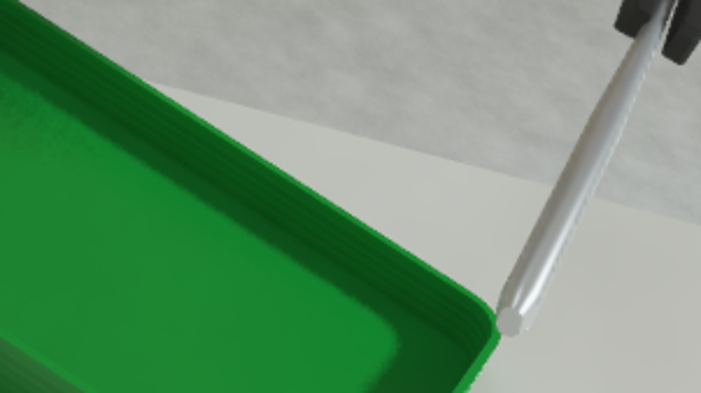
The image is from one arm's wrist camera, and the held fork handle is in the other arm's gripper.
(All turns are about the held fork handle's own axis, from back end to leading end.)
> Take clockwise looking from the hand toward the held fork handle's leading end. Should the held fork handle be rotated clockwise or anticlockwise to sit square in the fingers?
Anticlockwise
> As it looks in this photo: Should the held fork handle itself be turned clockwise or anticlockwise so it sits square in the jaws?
Clockwise
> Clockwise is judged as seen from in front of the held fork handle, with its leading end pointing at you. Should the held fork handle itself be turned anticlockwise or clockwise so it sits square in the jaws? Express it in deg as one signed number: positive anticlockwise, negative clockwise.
-15
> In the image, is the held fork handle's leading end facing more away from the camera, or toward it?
Toward
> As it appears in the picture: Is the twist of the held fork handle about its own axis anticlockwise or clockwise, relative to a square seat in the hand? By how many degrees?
Anticlockwise, 15°
